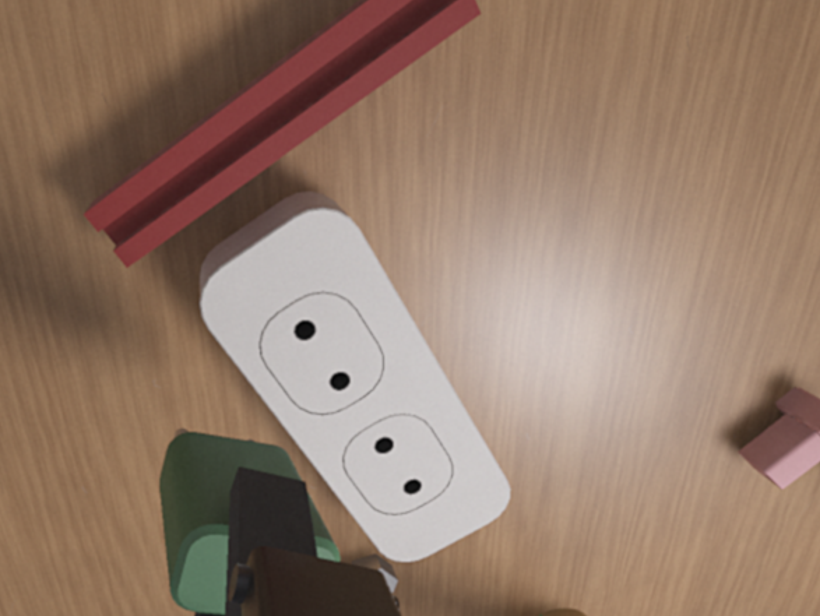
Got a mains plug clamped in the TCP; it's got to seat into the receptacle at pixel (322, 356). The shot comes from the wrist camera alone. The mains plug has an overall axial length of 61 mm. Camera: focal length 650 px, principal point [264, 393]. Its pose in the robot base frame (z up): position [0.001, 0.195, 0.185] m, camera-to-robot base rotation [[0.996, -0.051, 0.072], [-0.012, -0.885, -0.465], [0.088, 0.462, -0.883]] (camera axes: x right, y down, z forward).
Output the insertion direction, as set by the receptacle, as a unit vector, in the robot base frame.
[0.00, 0.00, -1.00]
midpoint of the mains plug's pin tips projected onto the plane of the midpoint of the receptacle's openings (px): [215, 421]
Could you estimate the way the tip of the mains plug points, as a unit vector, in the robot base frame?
[-0.11, -0.10, -0.99]
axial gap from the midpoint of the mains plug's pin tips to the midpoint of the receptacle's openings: 10.6 mm
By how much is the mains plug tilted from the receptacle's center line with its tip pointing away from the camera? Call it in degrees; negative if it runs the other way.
5
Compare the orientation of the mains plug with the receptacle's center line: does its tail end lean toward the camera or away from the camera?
toward
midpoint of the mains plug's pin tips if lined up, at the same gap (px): [329, 372]
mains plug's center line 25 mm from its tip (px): [229, 485]
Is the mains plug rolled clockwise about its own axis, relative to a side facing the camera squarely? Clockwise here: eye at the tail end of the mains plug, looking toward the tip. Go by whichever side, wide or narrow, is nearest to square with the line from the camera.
yes
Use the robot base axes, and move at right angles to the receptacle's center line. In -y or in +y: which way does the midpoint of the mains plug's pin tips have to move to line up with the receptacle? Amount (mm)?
+y, 18.8 mm
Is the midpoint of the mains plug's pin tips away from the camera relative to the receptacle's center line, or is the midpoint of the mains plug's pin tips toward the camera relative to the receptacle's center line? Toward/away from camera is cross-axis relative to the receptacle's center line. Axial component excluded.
away
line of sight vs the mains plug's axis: 26°
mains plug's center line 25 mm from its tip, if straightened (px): [218, 495]
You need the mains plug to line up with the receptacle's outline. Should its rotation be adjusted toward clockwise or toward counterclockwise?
It should be adjusted toward clockwise.
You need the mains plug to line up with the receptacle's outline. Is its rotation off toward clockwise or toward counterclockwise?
It's off toward counterclockwise.
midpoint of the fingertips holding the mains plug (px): [248, 539]
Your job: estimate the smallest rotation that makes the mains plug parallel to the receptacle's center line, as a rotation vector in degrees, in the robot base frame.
[6, -6, 0]
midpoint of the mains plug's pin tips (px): [215, 440]
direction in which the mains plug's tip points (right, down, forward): [-0.20, -0.36, 0.91]
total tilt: 9°
